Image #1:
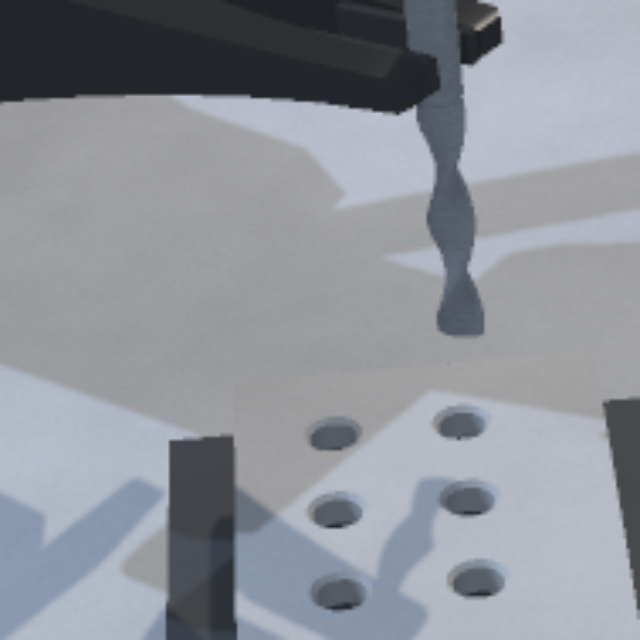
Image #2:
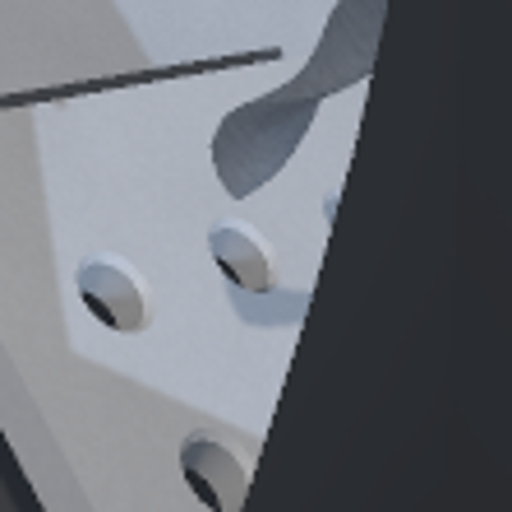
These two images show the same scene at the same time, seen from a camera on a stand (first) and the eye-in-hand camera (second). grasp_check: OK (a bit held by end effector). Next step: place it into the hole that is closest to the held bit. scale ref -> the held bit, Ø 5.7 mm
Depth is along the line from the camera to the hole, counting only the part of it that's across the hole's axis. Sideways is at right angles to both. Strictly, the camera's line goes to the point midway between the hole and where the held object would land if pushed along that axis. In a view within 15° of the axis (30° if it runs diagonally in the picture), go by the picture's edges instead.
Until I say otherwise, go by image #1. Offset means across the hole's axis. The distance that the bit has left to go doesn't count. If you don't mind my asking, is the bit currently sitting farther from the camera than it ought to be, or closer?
closer

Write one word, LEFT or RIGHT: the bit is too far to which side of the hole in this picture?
RIGHT

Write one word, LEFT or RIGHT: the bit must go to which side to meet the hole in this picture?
LEFT
